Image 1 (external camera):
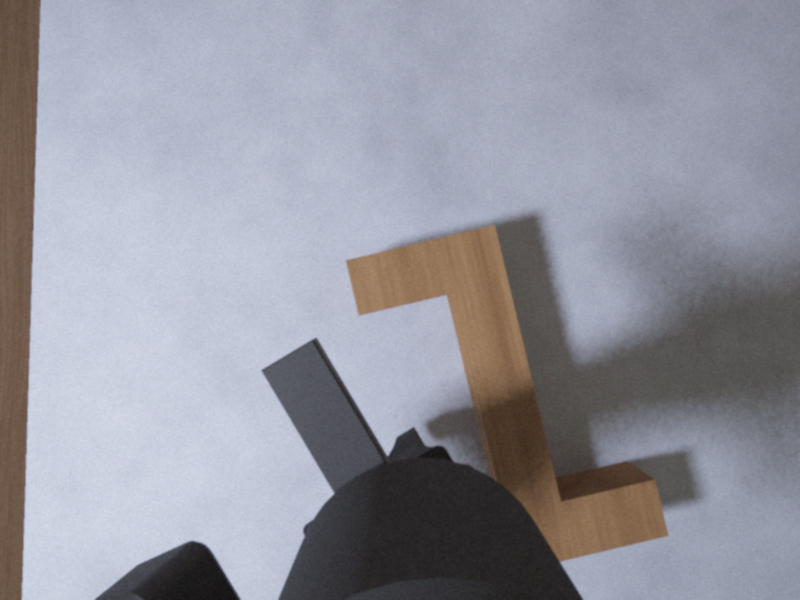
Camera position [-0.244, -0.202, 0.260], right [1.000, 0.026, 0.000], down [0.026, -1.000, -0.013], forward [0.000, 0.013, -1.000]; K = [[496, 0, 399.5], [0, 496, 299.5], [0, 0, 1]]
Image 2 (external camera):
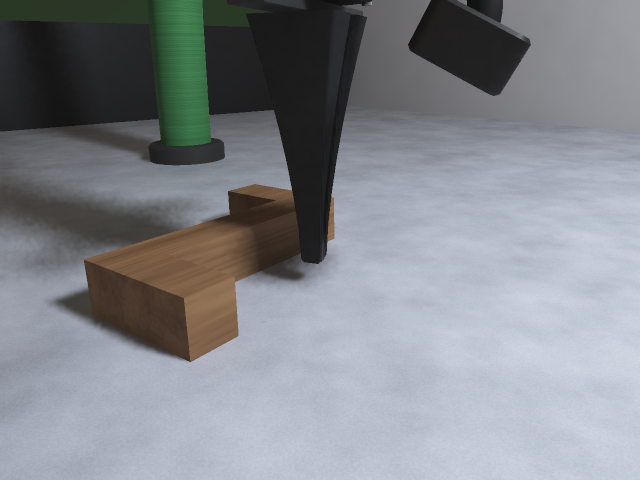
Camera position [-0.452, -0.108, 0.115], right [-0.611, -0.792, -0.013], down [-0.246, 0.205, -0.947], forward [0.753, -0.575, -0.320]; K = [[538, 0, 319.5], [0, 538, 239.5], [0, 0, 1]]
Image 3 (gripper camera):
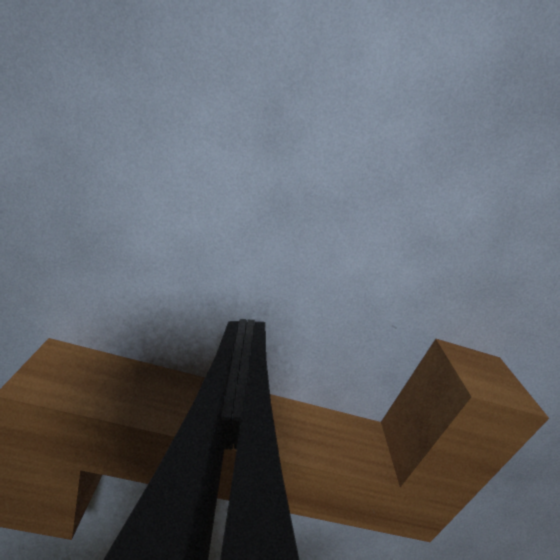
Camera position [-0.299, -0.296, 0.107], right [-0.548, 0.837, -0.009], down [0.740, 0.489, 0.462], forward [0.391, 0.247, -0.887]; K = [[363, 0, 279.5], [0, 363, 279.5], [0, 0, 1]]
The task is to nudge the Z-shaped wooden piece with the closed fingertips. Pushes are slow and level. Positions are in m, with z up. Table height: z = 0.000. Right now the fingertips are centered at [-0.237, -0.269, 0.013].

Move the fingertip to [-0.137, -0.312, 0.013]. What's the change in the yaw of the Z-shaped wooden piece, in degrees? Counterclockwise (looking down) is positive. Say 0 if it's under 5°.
24

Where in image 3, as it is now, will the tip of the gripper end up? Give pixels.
[22, 455]
